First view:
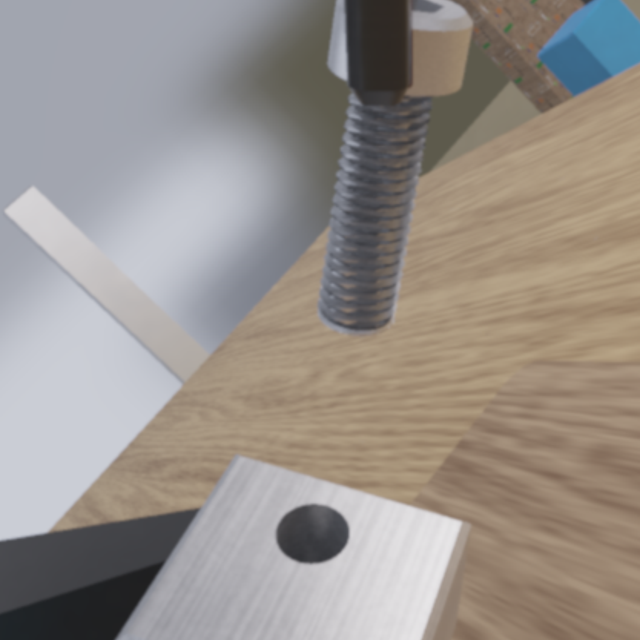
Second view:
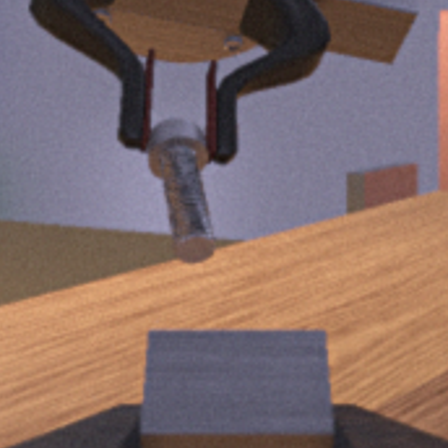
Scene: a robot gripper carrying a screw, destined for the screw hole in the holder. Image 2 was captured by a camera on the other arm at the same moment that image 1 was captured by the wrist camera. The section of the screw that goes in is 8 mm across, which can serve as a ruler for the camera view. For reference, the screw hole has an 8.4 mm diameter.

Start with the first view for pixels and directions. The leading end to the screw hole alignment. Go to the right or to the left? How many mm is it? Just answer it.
left, 3.3 mm

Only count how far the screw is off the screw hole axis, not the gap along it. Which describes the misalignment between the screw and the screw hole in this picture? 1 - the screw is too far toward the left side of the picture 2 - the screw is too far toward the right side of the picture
2

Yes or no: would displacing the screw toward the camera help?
Yes

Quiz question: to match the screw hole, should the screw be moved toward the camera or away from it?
Toward it

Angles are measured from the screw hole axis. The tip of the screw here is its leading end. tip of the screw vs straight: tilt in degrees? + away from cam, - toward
-8°

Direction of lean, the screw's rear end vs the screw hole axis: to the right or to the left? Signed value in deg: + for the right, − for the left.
5

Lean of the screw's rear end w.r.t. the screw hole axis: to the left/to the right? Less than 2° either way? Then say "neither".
right

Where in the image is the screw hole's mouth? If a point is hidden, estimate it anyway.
(312, 533)

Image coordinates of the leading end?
(355, 317)

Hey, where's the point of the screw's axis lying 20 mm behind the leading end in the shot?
(385, 132)

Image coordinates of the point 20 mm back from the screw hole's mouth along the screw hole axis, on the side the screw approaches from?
(318, 400)

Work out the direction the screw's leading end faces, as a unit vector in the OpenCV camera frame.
[-0.17, 0.92, 0.34]

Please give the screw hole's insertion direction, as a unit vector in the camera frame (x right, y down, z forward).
[-0.09, 0.87, 0.48]

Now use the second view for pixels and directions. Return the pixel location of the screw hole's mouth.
(205, 377)

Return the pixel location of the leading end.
(195, 250)

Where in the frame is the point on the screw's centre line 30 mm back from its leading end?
(175, 146)

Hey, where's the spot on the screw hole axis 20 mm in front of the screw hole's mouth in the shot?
(207, 282)

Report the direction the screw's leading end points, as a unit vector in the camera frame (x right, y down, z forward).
[0.17, 0.63, -0.76]

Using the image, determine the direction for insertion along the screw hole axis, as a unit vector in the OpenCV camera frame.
[0.00, 0.67, -0.75]

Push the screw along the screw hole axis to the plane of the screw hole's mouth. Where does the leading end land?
(190, 386)

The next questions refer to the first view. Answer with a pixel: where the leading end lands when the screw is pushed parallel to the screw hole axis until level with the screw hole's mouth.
(342, 522)
